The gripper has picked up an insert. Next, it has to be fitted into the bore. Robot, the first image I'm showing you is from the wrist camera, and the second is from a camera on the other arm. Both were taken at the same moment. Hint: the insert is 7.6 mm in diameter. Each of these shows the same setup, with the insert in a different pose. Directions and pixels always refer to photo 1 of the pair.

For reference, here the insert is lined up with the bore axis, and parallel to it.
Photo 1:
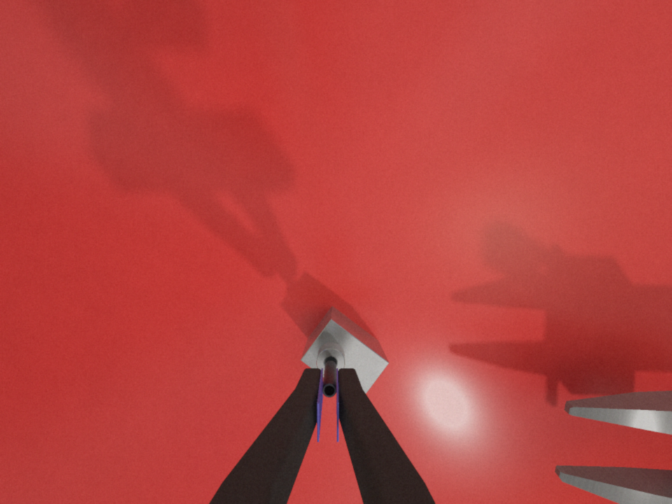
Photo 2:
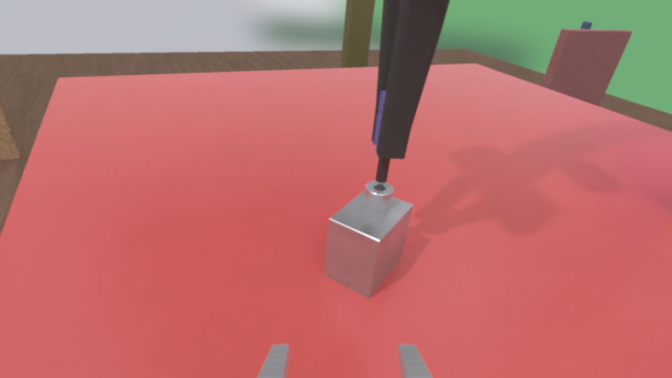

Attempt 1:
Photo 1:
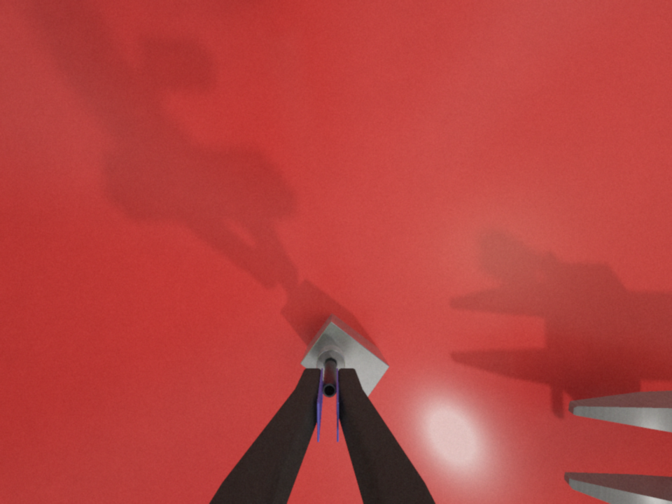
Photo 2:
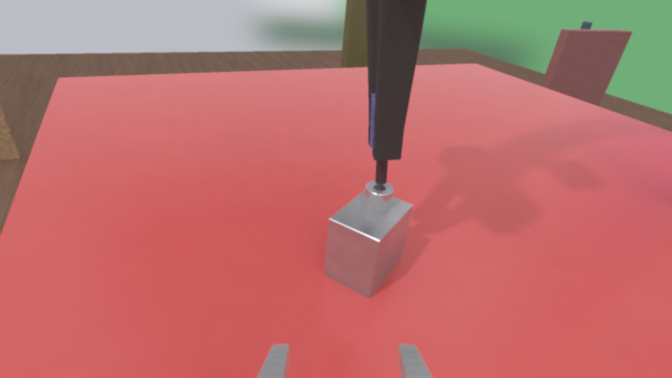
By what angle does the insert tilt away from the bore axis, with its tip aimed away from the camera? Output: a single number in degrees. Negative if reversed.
-5
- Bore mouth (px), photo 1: (330, 364)

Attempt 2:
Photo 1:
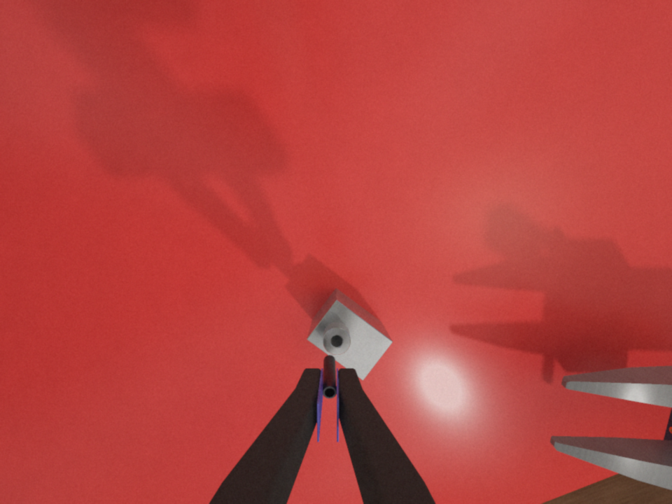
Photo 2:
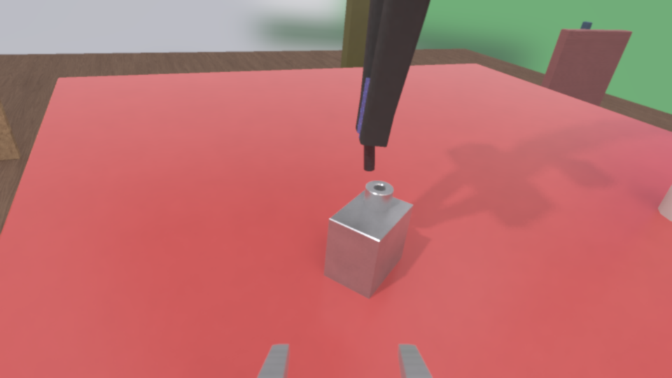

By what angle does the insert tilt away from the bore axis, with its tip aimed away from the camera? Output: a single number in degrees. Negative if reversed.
-7
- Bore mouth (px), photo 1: (336, 341)
